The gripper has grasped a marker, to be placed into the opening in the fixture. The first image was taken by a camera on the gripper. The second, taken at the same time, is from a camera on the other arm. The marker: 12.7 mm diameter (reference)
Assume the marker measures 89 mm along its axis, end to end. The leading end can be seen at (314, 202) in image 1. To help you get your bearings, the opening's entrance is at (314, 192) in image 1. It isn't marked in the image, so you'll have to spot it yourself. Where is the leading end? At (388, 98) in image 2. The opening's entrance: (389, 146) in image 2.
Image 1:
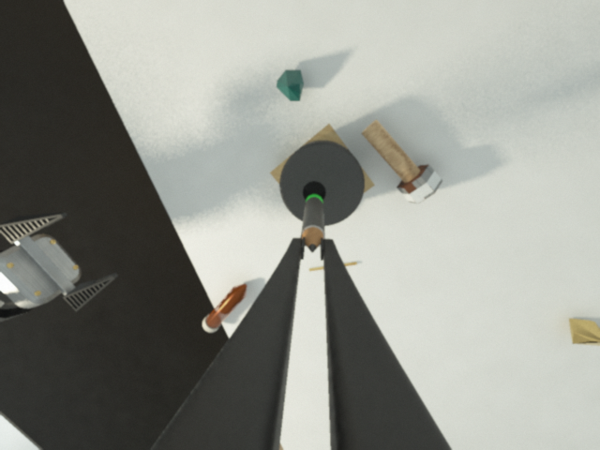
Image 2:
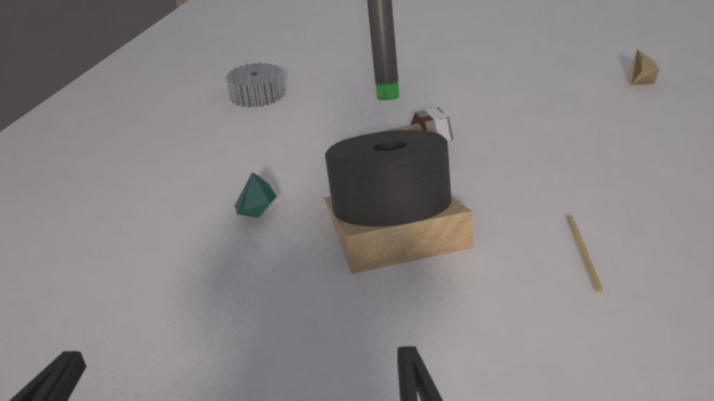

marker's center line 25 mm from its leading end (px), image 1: (313, 212)
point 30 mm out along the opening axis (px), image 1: (312, 201)
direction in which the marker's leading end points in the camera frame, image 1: [0.06, -0.32, 0.95]
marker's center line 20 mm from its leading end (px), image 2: (384, 60)
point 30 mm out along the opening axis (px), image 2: (384, 92)
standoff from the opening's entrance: 26.2 mm
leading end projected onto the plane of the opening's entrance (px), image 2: (393, 145)
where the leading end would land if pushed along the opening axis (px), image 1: (315, 194)

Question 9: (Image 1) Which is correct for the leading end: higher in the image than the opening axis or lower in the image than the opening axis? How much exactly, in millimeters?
1.7 mm lower

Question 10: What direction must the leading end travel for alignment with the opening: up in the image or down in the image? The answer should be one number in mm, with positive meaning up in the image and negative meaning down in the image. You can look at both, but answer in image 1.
1.7
